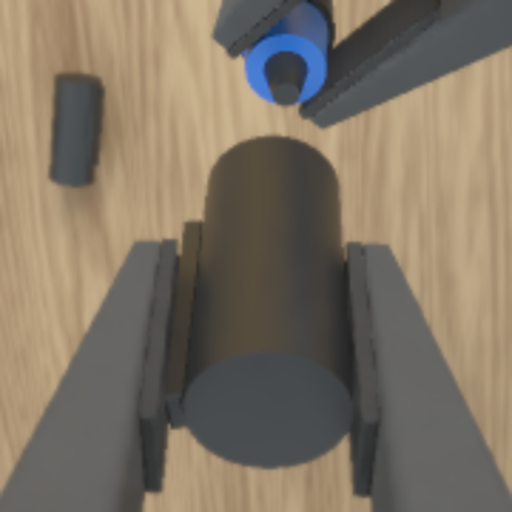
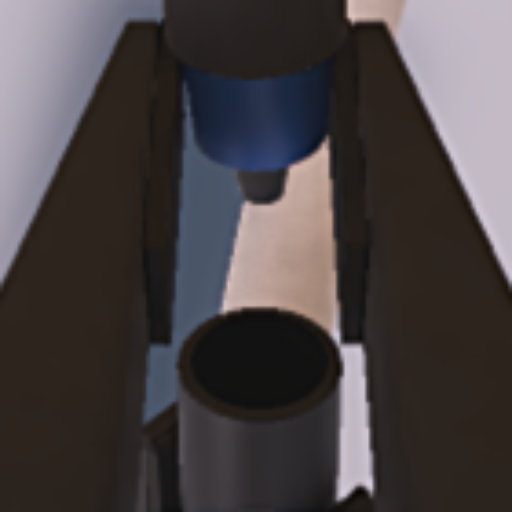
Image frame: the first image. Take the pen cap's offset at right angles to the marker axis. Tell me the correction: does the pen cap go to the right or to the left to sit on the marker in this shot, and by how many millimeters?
To the right, 2.1 millimeters
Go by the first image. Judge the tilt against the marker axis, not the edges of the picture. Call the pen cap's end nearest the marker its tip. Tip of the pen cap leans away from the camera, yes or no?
Yes
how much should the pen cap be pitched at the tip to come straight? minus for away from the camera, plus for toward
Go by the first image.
+2.1°
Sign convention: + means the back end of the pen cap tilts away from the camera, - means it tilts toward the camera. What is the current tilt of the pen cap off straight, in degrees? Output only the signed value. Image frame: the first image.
-2.1
